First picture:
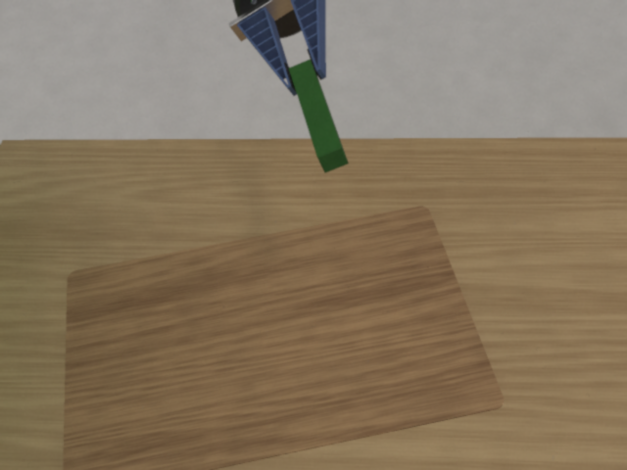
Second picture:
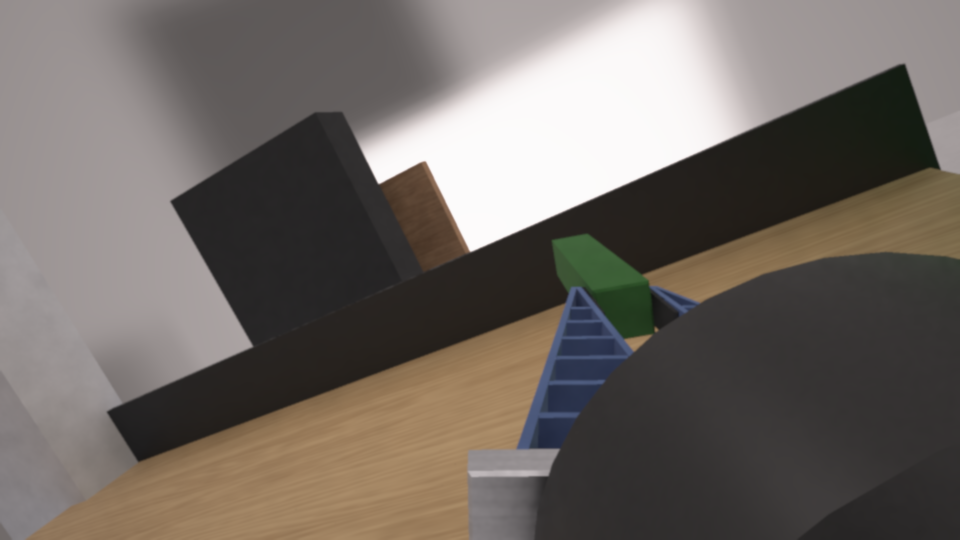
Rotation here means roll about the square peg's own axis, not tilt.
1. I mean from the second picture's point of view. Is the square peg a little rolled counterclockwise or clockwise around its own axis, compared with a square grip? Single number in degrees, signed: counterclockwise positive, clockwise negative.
10
